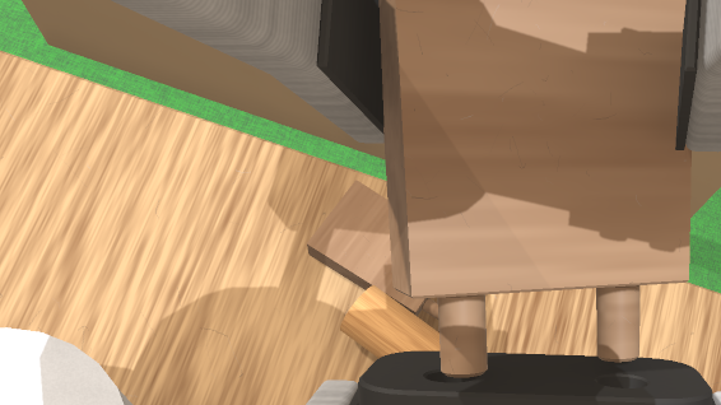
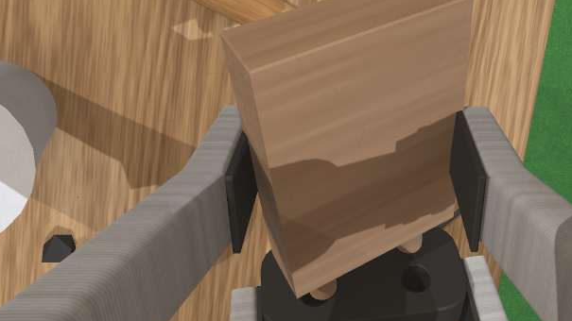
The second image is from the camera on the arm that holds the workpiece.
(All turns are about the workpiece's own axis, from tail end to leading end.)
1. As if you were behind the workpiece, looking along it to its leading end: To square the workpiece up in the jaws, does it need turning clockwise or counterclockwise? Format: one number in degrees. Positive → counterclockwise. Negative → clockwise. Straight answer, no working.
-29

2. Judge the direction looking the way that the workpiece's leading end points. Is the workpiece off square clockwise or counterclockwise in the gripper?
Counterclockwise

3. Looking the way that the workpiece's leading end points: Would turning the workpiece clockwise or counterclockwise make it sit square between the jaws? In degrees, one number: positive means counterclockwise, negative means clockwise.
-29

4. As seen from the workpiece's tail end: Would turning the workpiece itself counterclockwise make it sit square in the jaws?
No
